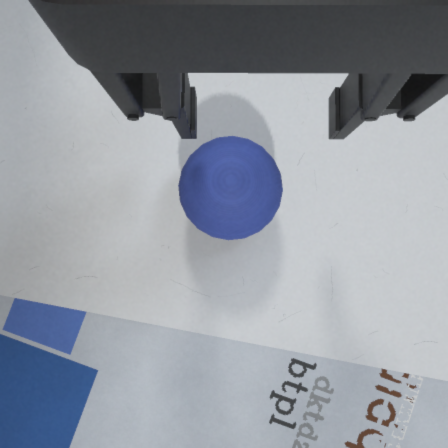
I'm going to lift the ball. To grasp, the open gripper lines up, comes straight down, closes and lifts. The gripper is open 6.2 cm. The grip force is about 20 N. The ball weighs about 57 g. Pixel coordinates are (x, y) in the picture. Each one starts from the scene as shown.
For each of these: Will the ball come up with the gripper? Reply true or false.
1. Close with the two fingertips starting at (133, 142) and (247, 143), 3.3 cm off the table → false
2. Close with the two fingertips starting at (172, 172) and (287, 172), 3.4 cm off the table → true
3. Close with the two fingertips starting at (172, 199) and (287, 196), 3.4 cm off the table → true
